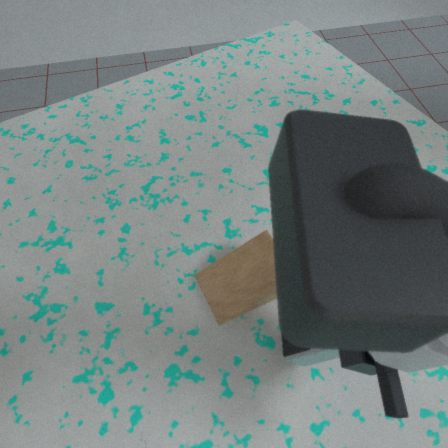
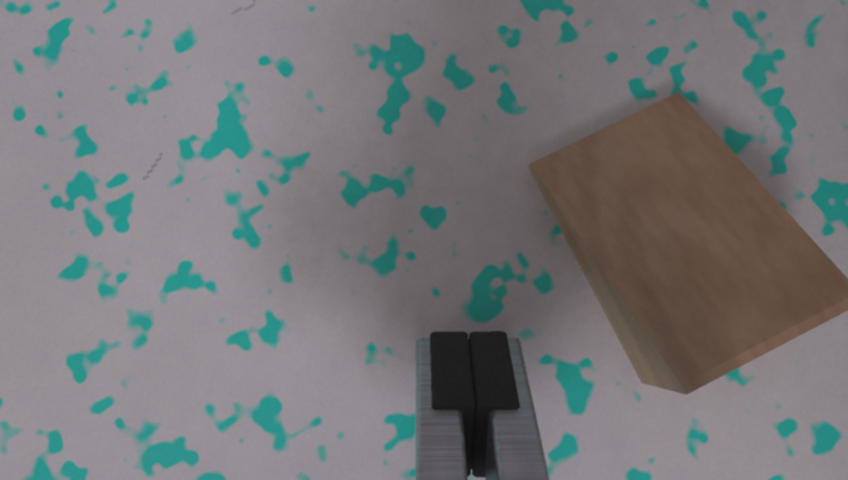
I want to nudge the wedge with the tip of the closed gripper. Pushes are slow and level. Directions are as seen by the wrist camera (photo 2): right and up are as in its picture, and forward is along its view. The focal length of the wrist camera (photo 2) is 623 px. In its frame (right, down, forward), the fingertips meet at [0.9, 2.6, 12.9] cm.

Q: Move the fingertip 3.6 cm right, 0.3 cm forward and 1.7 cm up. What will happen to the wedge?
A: It slides along with almost no turn.

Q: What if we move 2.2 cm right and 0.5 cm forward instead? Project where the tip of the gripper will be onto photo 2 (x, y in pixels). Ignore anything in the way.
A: [569, 363]

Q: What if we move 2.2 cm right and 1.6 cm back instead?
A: [594, 385]
